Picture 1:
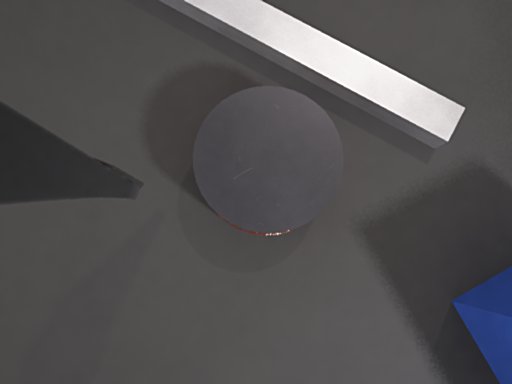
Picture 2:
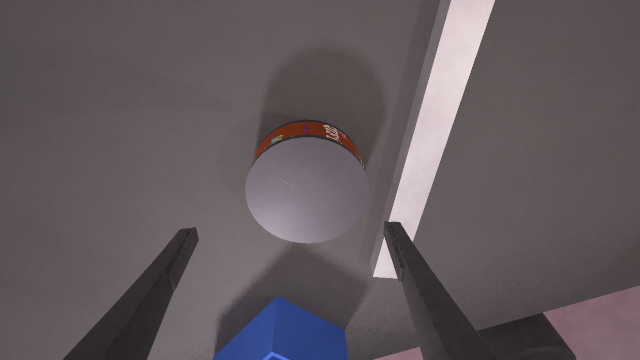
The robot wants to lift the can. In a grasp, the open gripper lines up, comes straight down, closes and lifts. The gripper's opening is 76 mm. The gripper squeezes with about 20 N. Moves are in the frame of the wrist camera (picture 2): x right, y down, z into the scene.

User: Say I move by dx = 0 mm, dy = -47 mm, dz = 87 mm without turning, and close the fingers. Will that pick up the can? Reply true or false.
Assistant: false

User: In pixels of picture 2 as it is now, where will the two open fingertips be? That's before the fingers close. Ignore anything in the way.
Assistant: (247, 143) and (358, 140)

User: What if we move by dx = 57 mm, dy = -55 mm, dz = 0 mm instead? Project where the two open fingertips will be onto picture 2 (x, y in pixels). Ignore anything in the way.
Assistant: (336, 98) and (521, 93)

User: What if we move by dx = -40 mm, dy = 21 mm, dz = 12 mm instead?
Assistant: (118, 276) and (289, 270)

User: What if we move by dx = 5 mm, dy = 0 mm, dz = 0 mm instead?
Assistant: (209, 233) and (394, 227)

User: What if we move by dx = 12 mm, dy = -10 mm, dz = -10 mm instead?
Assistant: (218, 212) and (419, 205)

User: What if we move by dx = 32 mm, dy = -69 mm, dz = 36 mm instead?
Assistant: (285, 88) and (430, 85)

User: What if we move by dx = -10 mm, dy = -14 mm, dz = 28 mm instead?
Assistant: (199, 196) and (352, 191)

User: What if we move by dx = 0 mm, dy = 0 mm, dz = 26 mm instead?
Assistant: (218, 224) and (372, 219)

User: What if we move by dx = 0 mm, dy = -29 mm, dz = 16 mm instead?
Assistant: (211, 163) and (376, 159)
